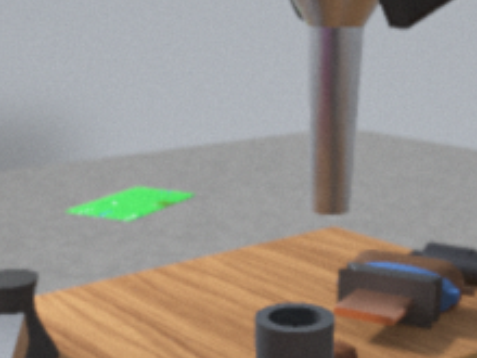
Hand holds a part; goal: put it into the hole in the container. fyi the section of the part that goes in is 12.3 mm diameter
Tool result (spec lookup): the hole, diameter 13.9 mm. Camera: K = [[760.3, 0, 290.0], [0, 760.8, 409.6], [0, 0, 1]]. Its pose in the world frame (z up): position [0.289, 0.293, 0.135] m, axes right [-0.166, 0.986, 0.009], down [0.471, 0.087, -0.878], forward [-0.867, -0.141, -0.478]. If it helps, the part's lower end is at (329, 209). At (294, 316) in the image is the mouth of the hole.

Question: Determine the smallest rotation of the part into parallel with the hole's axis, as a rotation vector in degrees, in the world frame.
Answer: [0, 0, 0]
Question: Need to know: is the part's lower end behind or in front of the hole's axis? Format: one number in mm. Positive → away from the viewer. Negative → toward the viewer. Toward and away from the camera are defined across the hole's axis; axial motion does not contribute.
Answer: 5.0
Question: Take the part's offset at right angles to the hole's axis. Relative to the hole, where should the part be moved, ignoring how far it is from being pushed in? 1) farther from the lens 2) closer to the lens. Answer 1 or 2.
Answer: 2
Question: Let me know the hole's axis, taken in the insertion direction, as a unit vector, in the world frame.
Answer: [0.00, 0.00, -1.00]
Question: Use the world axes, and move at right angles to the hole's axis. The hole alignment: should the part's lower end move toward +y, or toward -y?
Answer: -y
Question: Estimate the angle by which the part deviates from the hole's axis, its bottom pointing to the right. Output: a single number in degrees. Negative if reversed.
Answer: 0
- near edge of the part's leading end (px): (329, 215)
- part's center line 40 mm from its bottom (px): (335, 24)
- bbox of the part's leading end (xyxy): [309, 205, 349, 215]
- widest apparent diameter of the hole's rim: 54 px
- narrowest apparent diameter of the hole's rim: 20 px
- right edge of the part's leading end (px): (349, 210)
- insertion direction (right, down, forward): [-0.01, 0.88, 0.48]
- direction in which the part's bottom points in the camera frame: [-0.01, 0.88, 0.48]
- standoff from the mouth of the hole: 25.8 mm
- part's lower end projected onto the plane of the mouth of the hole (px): (326, 310)
